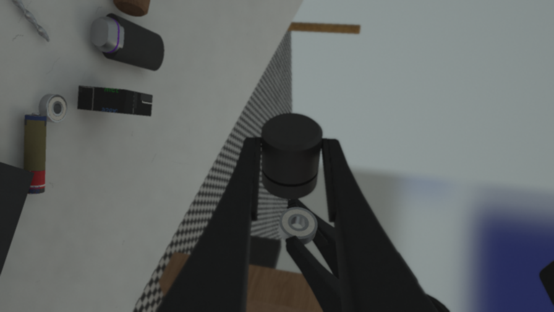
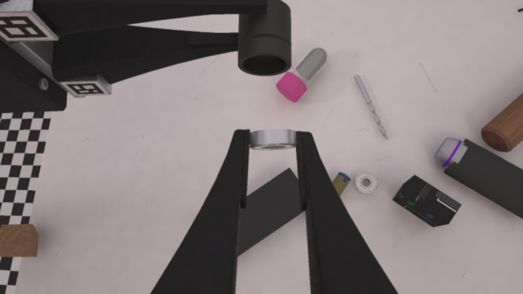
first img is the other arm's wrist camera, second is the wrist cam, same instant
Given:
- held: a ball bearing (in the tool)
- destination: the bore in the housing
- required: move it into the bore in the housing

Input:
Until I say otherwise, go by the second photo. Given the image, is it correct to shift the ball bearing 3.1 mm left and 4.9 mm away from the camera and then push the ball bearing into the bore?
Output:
Not yet. Tilt the ball bearing's rear end 3° left and 5° toward the camera, pivoting on its leading end. Then make that move, and guide it straight in.
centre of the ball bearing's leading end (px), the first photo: (298, 222)
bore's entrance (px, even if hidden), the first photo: (289, 179)
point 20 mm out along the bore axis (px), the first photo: (287, 213)
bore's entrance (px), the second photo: (264, 65)
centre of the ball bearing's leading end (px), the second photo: (272, 133)
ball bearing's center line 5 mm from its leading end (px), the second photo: (273, 146)
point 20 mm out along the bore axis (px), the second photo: (264, 114)
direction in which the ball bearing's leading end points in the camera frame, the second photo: [-0.04, -0.99, 0.13]
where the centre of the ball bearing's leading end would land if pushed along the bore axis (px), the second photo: (272, 59)
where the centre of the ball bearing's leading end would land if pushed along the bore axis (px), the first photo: (302, 174)
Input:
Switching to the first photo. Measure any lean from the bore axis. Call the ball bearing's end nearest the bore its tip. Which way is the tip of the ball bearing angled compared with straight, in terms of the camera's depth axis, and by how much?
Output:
Toward the camera, 3°
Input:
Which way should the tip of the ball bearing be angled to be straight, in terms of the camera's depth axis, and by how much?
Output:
Away from the camera, 3°
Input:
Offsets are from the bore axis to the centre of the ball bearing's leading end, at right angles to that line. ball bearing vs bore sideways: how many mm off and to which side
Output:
4.9 mm, right
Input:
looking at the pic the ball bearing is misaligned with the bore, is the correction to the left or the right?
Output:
to the left
